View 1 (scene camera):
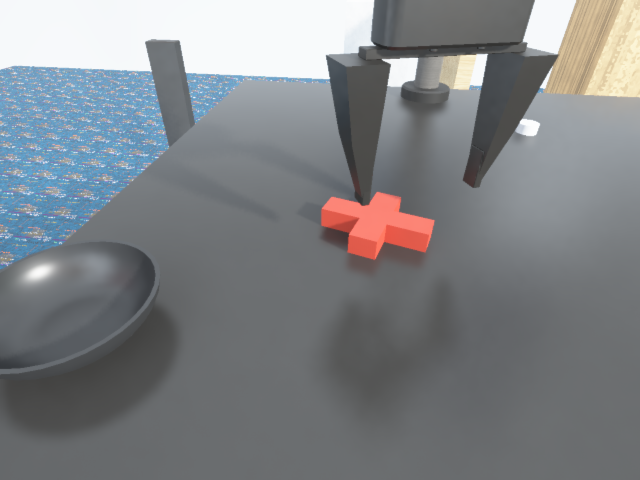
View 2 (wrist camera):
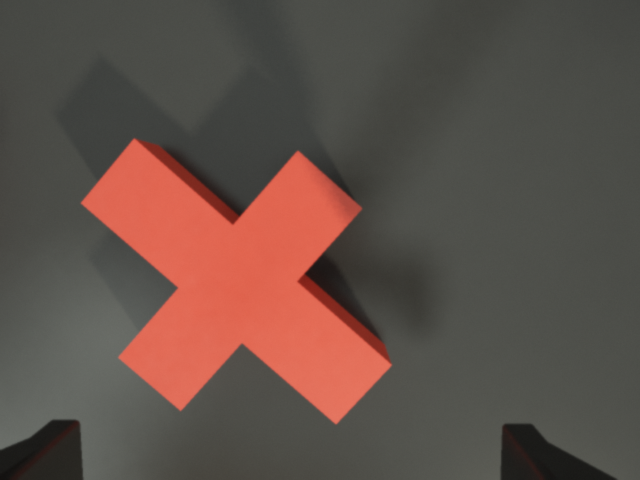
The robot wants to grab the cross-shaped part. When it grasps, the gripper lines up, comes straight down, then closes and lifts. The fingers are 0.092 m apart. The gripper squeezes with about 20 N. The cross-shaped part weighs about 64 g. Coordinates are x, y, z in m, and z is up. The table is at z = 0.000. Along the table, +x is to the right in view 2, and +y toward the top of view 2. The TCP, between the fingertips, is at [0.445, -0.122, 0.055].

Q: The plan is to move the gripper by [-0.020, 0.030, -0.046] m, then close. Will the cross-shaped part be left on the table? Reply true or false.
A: false
